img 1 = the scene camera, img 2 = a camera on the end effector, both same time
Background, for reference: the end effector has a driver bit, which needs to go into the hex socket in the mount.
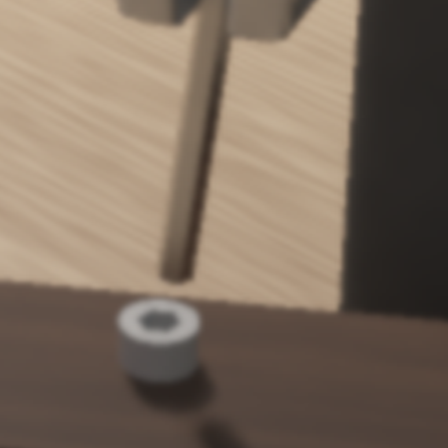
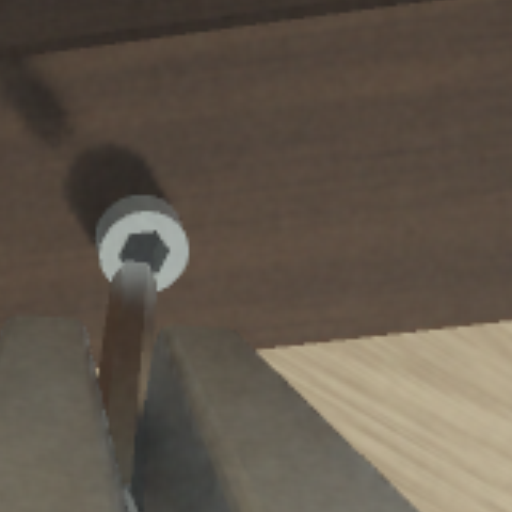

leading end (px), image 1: (174, 275)
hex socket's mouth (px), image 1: (159, 320)
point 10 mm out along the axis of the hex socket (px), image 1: (160, 228)
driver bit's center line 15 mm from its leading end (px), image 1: (195, 142)
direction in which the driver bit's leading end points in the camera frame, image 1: [-0.10, 0.89, 0.44]
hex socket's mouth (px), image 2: (144, 253)
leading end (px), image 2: (134, 279)
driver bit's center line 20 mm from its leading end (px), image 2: (125, 366)
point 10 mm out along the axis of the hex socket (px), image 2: (157, 297)
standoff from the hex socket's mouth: 4.9 mm
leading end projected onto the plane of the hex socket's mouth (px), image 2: (128, 258)
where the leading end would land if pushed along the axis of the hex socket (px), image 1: (173, 320)

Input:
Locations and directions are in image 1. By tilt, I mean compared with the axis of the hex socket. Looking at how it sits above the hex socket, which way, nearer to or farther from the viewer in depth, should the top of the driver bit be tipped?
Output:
Away from the viewer

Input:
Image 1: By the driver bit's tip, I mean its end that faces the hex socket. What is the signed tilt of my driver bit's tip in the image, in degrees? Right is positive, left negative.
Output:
-7°

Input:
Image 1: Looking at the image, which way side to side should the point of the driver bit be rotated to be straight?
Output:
Right

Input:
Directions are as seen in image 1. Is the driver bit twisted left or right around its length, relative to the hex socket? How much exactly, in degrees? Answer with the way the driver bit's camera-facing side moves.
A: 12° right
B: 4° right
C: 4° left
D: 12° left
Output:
D

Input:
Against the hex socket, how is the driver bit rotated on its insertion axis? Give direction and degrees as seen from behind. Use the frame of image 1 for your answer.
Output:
Clockwise 12°

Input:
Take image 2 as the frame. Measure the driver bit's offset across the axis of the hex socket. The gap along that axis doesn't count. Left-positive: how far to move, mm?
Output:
-1.4 mm

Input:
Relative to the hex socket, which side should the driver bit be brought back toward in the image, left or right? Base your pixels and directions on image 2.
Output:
Right
